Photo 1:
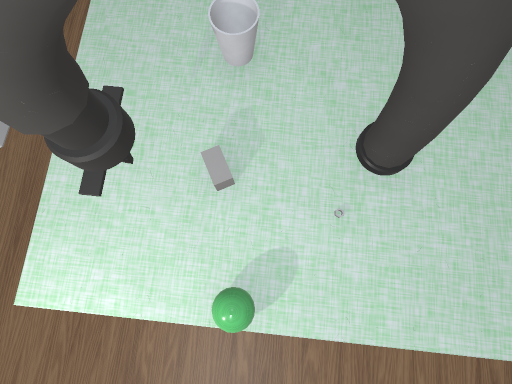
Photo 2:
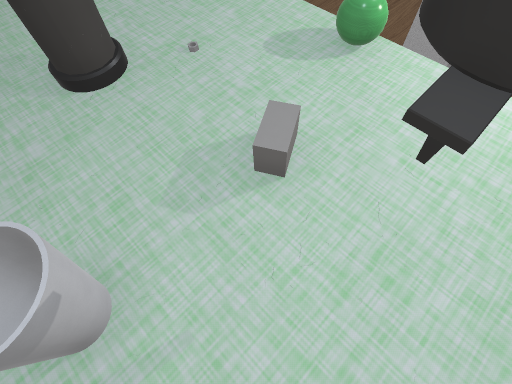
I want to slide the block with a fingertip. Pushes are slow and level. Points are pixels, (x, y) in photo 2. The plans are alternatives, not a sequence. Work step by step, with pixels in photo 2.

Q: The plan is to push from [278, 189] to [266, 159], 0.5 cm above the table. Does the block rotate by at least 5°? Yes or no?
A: Center of mass: [277, 138]
Looking along the push, its line passes 1.4 cm left of the center of mass.
Pushing on the left turns it clockwise.
Answer: Yes

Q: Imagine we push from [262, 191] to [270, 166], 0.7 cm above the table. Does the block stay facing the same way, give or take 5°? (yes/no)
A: Center of mass: [277, 138]
The line of the push goes through the center of mass.
That leaves almost no lever to turn it.
Answer: yes
